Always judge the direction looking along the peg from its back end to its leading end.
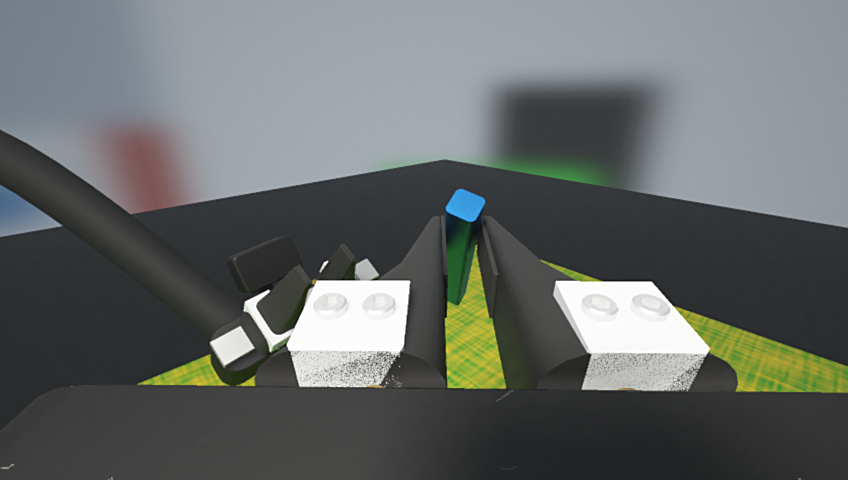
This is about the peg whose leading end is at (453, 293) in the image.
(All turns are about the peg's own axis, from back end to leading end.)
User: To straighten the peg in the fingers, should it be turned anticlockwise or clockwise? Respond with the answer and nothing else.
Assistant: anticlockwise
